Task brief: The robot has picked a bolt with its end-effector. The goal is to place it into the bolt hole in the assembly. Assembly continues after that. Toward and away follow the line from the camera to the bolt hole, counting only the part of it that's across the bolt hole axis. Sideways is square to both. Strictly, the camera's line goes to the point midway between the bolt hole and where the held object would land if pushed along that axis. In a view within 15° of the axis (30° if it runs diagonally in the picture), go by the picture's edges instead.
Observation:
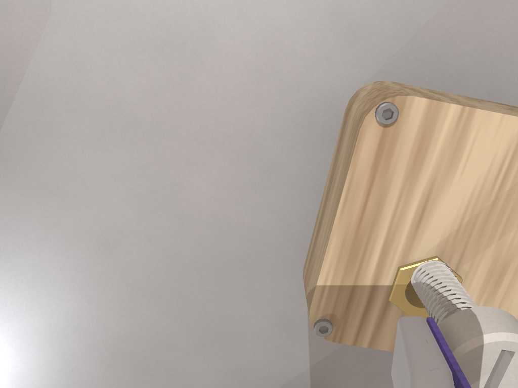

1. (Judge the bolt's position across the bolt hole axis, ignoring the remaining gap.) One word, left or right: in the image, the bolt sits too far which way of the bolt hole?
right
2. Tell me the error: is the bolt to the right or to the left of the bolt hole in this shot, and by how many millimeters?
To the right, 3 millimeters
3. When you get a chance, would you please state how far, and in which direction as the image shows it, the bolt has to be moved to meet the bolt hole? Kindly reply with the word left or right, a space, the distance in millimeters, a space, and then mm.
left 3 mm
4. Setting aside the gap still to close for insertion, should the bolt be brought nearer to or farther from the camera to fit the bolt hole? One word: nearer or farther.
farther
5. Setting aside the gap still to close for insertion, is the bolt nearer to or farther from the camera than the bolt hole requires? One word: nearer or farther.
nearer
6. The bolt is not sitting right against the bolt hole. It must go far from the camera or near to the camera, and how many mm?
Far from the camera, by 5 mm.
